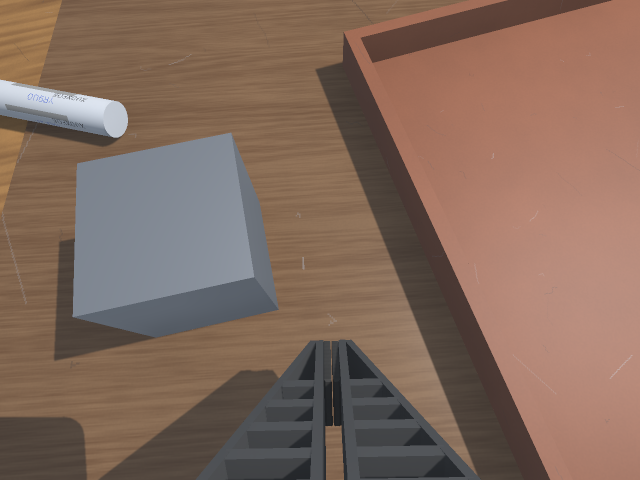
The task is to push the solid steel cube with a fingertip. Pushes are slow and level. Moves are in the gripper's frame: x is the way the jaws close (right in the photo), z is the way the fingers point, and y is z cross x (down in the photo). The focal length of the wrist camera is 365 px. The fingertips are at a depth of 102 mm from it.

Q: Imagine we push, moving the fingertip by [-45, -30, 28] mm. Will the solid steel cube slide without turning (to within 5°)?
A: No.

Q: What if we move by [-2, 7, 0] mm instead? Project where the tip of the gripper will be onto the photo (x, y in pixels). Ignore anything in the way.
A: [326, 380]

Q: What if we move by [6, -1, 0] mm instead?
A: [351, 358]
